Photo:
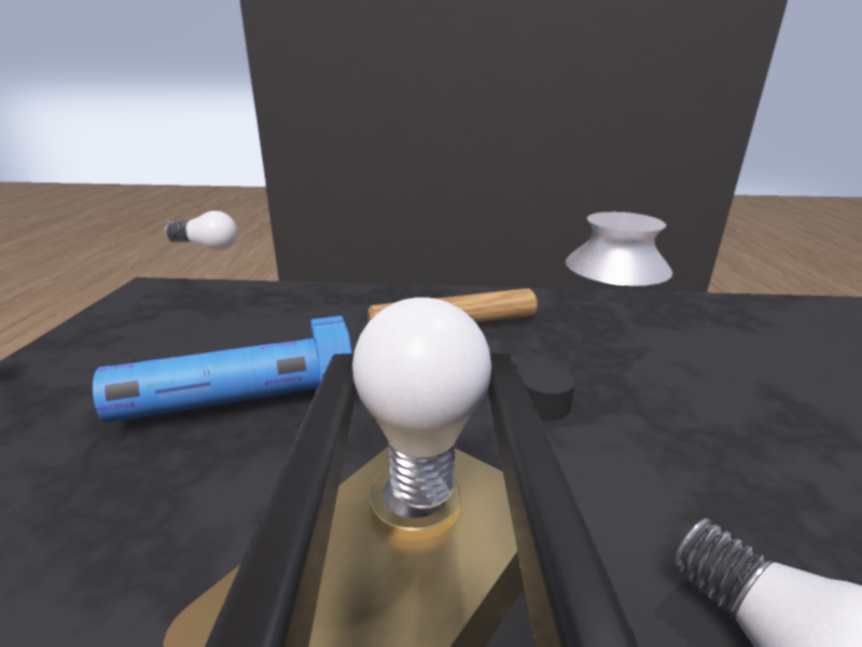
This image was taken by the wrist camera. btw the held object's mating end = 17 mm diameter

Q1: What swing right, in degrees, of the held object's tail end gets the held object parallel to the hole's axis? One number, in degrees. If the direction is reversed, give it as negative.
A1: 0
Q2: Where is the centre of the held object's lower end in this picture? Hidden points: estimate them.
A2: x=422, y=485
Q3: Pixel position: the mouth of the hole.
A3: x=415, y=492
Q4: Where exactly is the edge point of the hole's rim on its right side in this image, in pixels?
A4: x=447, y=491
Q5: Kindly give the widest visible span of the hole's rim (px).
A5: 65
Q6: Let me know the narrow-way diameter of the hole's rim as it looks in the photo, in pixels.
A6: 49
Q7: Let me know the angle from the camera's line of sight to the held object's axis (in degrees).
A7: 45
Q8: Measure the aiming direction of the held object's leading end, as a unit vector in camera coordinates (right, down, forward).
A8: [-0.01, 0.89, 0.45]
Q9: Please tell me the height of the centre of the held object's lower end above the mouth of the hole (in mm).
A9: 5
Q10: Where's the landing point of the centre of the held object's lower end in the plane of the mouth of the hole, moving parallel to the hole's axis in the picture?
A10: x=422, y=500
